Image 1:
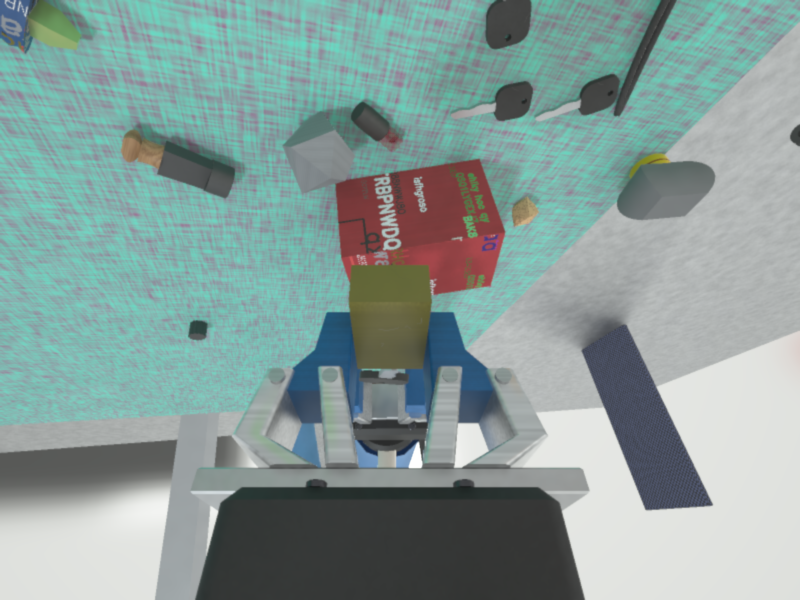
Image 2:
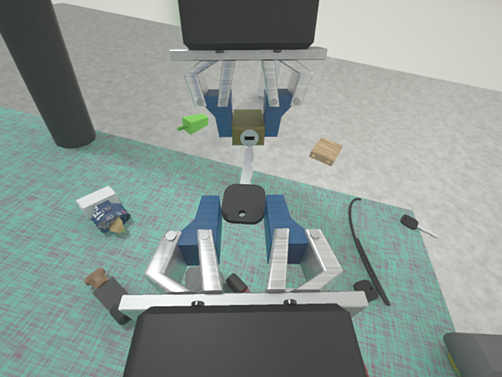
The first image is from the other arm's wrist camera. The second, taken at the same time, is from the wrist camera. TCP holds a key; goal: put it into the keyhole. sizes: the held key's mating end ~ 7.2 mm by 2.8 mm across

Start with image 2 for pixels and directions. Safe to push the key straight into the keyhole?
Not yet. Tilt the key's rear end 8° right and 21° to the near side, pivoting on its tip. Twist it 3° clockwise, as seen from its rear end. Shift the key 0.8 mm left and 1.1 mm to the near side. Then push it straight in.

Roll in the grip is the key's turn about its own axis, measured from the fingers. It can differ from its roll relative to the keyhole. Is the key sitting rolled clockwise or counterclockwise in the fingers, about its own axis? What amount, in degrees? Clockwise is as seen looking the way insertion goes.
counterclockwise, 4°
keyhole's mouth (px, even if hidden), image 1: [392, 352]
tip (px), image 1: [394, 367]
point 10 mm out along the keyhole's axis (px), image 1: [392, 365]
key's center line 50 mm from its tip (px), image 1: [382, 379]
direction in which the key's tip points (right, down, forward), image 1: [0.12, -0.29, -0.95]
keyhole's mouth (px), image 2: [249, 138]
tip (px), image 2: [250, 147]
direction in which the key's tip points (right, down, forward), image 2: [0.11, -0.84, 0.53]
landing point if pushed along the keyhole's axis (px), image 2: [250, 139]
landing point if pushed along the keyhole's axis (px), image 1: [394, 349]

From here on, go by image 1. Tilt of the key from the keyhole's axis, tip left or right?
right

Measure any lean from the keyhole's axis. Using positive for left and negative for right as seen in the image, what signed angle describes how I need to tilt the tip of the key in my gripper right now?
7°
